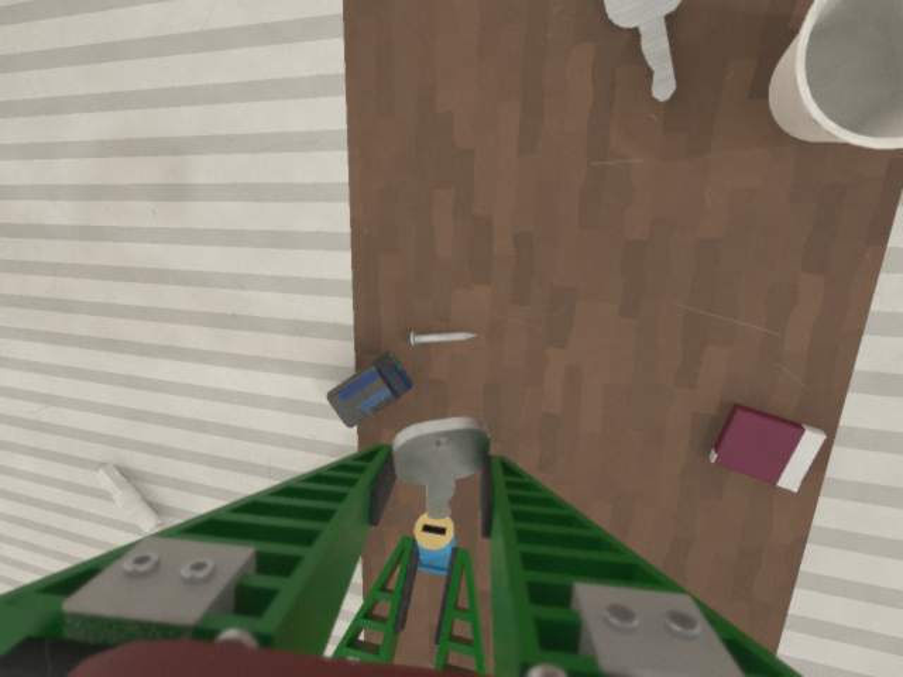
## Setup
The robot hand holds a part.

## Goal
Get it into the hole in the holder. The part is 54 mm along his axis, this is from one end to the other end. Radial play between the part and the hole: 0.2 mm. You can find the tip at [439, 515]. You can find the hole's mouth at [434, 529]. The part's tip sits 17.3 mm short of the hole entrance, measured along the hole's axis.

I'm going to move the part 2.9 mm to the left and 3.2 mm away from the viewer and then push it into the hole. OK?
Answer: Not yet. Tilt the part's rear end 4.8° to the left, pivoting on its tip. Roll it 22.3° clockwise, as seen from its rear end. Then make that move, and push it straight in.

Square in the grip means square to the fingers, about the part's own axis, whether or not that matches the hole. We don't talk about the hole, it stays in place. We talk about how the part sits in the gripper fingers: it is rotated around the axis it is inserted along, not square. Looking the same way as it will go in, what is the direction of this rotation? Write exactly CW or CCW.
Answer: CCW

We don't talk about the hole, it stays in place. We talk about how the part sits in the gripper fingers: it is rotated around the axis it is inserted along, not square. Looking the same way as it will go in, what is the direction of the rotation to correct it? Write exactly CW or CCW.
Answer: CW
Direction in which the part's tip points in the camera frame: [-0.03, 0.70, 0.72]
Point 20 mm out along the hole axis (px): [429, 505]
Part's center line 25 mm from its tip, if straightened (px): [433, 479]
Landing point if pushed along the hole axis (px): [443, 536]
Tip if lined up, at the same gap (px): [429, 508]
